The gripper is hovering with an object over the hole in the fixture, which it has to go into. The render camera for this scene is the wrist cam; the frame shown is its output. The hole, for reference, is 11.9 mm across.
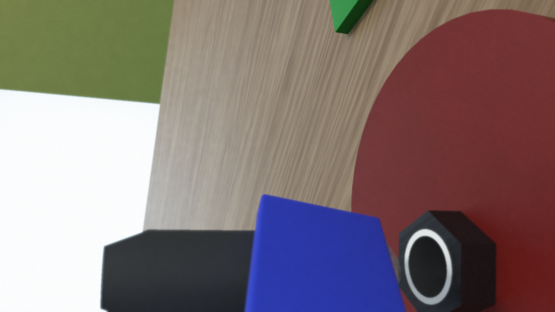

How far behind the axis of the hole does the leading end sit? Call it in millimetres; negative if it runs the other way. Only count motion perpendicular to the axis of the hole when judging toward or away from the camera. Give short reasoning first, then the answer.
Leading end at (388, 270), hole at (426, 266)
Gap along the axis ≈ 6.1 mm
Pushed straight in, it lands at (414, 269)
Its miss has a component of 12.4 px away from the viewer
Scale that way ≈ 3.12 px/mm
Offset = 12.4 / 3.12 = 4.0 mm
Final answer: +4.0
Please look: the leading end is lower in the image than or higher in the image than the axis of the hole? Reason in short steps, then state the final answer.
Leading end at (388, 270), hole at (426, 266)
Gap along the axis ≈ 6.1 mm
Pushed straight in, it lands at (414, 269)
Its miss has a component of 3.2 px toward the bottom of the picture
Scale that way ≈ 5.18 px/mm
Offset = 3.2 / 5.18 = 0.6 mm
Final answer: Lower
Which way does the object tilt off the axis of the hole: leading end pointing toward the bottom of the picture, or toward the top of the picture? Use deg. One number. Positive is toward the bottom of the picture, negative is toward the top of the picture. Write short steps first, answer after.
Leading end at (388, 270)
50 mm back along its center line: (126, 276)
If it were straight, that would be at (126, 277)
The difference has a component of 0.8 px toward the top of the picture
At about 6.31 px/mm, that's 0.8 / 6.31 = 0.1 mm
Its tail end leans asin(0.1 / 50) = 0° that way
Final answer: 0
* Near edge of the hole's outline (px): (447, 265)
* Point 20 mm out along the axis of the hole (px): (335, 268)
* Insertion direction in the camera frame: [0.94, 0.06, 0.35]
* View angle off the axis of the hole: 53°
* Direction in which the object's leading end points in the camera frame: [0.94, 0.06, 0.34]
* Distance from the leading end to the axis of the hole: 4.0 mm
